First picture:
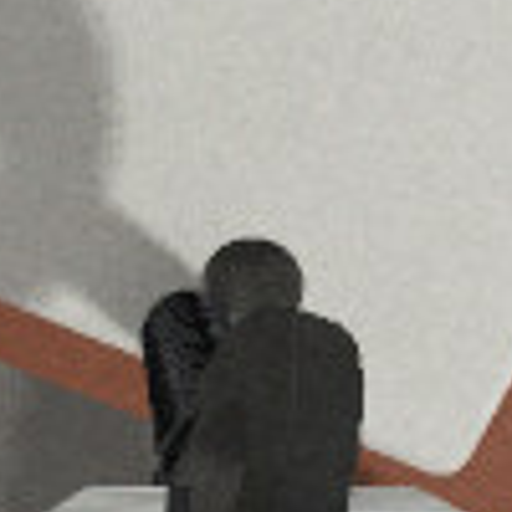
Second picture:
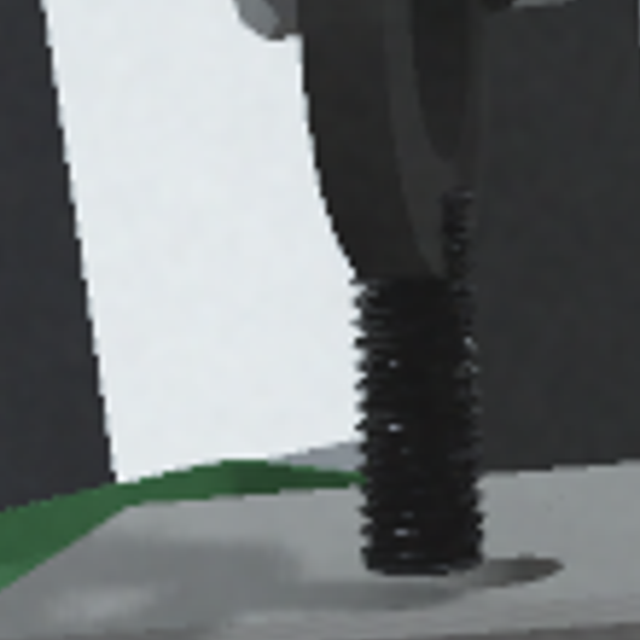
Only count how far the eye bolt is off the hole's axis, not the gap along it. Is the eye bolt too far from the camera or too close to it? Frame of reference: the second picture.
Too close to the camera, by 5.1 mm.
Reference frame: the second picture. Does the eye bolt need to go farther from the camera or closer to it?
Farther from the camera, by 5.1 mm.
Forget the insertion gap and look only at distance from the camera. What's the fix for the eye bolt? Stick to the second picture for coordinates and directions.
Move it away from the camera.
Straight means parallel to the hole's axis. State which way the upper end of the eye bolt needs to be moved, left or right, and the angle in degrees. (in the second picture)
Left, 5 degrees
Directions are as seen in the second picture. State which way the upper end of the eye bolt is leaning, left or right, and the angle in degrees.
Right, 5 degrees
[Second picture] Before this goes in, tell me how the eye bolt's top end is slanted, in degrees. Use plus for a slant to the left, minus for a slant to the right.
-5°
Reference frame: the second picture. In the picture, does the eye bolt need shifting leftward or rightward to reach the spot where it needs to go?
It needs shifting rightward.
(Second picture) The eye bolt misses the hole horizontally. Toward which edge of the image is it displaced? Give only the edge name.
left
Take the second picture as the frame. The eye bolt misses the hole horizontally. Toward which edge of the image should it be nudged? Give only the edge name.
right
